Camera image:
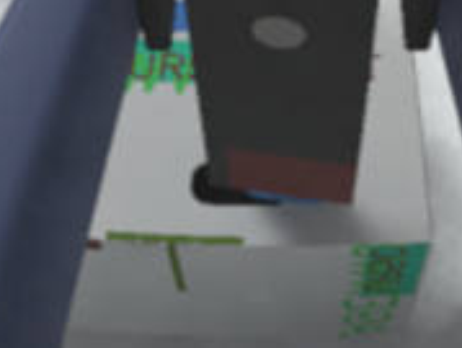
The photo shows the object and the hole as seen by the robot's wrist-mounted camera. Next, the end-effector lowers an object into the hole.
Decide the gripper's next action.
Twist the object 9° counterclockwise, as seen from its tail end. Move the object 6 mm left and 1 mm away from the camera. Then push it straight in.
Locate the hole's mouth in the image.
(240, 183)
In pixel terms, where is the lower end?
(288, 185)
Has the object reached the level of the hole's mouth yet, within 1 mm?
yes
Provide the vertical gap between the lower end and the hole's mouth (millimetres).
1 mm
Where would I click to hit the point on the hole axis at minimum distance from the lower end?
(240, 181)
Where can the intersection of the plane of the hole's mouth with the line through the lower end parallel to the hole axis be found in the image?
(288, 187)
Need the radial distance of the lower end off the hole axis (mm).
6 mm
